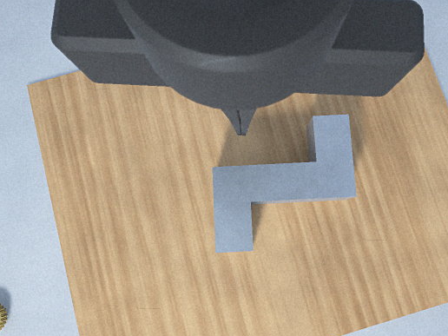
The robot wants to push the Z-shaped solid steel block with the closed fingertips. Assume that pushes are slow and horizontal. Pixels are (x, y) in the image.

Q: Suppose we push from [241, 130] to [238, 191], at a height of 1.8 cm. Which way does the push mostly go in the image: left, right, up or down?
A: down

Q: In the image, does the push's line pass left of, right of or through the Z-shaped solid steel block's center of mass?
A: Left of it

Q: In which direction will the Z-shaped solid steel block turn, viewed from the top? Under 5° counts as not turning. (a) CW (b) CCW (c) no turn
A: b
